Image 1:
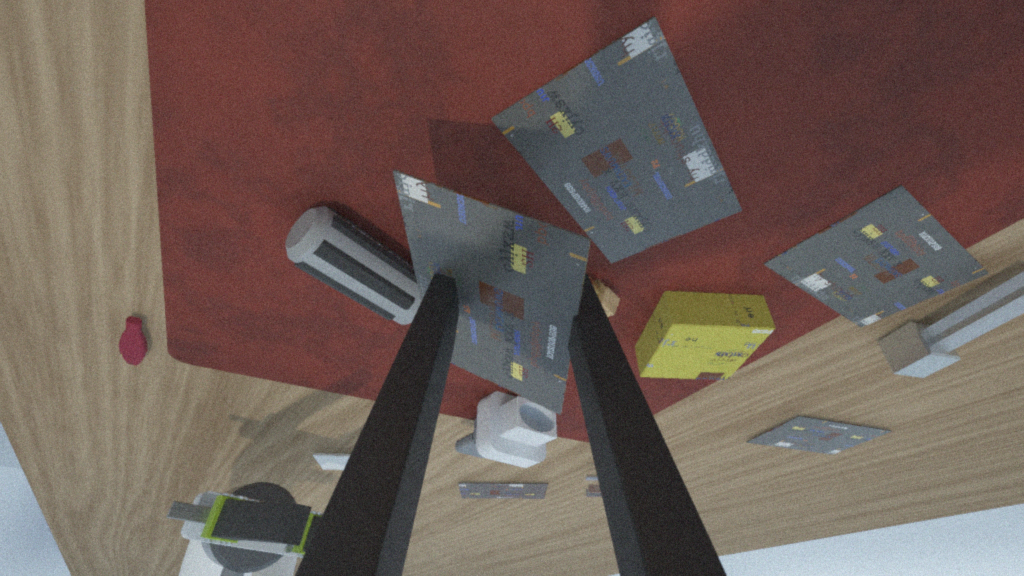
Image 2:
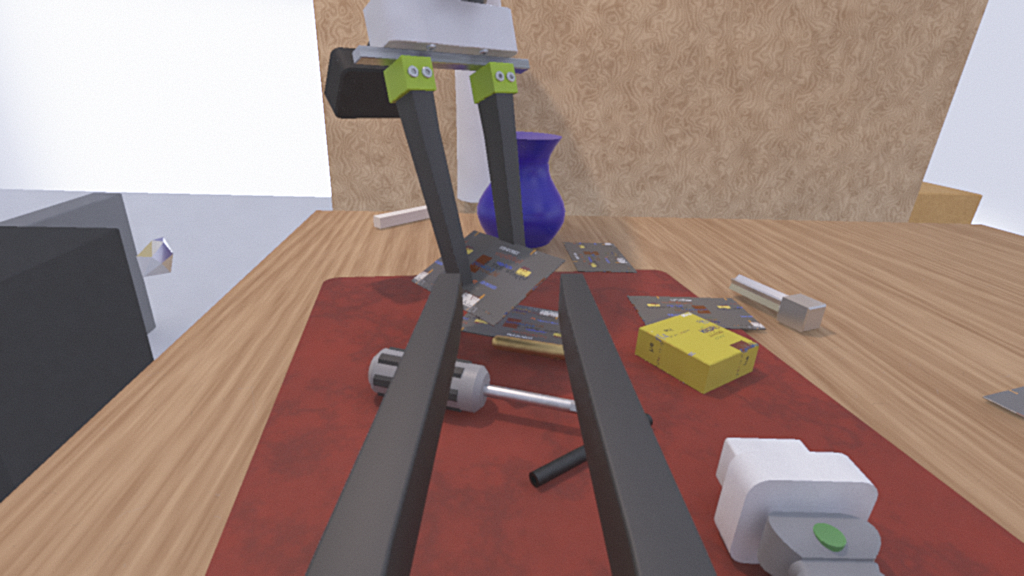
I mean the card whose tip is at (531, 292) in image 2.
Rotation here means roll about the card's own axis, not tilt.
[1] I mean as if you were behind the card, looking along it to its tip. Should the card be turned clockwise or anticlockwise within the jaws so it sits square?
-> anticlockwise

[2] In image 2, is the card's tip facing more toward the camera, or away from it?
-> toward

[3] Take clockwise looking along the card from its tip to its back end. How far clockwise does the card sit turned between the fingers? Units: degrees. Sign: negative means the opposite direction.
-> -28

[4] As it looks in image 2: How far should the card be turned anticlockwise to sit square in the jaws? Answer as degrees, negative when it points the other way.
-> -28
